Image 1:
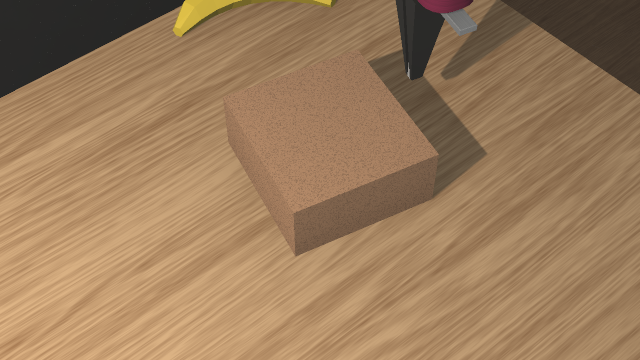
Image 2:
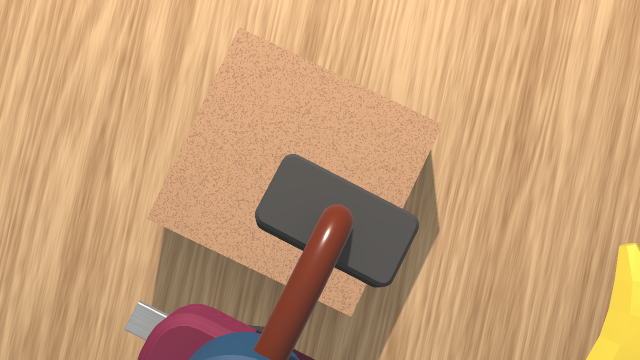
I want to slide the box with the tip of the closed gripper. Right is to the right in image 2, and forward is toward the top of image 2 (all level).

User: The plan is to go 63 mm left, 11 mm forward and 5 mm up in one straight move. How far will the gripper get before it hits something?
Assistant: All the way
